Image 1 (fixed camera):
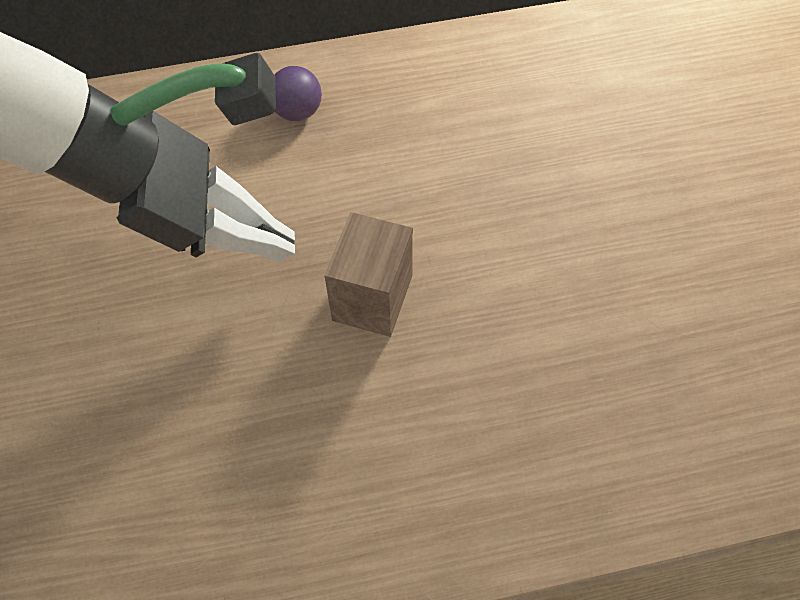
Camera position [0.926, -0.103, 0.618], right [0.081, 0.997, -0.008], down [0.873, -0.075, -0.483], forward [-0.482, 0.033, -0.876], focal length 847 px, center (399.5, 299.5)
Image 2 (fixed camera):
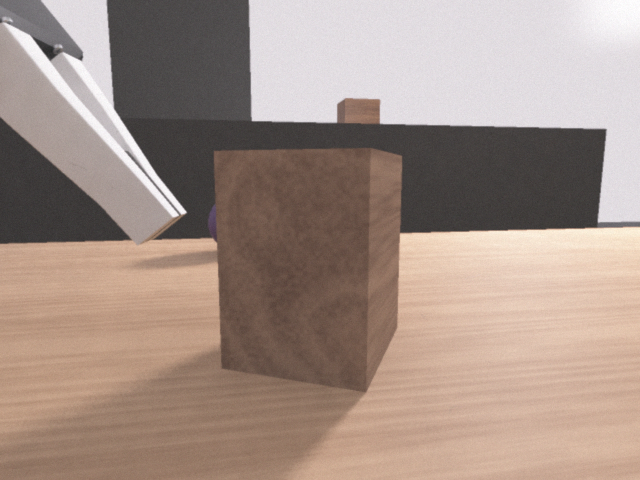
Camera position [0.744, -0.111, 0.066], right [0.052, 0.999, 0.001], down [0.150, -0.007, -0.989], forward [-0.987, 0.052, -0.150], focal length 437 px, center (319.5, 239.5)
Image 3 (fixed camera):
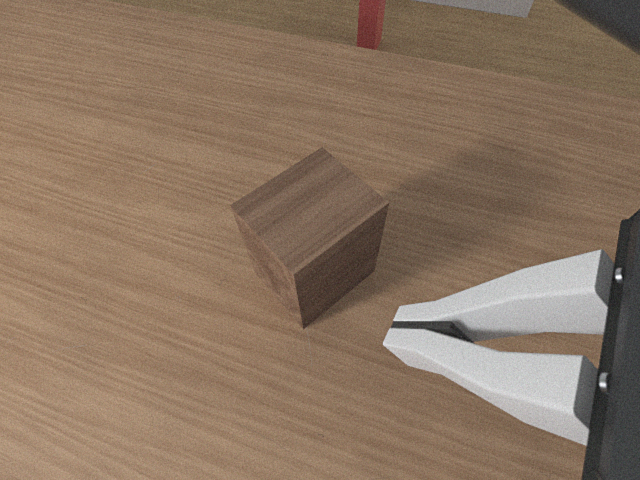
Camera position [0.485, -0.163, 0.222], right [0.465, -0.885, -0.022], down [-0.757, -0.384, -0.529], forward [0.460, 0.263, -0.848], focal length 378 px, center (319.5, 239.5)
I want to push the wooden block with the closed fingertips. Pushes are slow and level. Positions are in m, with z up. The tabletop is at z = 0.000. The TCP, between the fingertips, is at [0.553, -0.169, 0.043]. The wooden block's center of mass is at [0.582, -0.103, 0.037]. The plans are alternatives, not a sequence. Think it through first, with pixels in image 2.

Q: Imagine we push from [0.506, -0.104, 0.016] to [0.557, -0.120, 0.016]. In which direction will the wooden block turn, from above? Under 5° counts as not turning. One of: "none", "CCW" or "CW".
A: Center of mass: [319, 253]
Path: [309, 266] to [276, 290]
Looking along the push, its line passes 0.024 m right of the center of mass.
Pushing on the right turns it counterclockwise.
Answer: CCW

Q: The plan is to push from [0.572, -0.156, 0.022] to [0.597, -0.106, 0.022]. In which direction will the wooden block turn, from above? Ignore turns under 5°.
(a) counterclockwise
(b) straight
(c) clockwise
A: Center of mass: [319, 253]
Path: [183, 285] to [313, 301]
Looking along the push, its line passes 0.015 m right of the center of mass.
Pushing on the right turns it counterclockwise.
Answer: a

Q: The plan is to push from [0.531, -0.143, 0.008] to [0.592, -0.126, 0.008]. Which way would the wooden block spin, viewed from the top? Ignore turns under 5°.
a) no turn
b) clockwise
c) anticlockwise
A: Center of mass: [319, 253]
Path: [234, 293] to [257, 338]
Looking along the push, its line passes 0.025 m right of the center of mass.
Pushing on the right turns it counterclockwise.
Answer: c
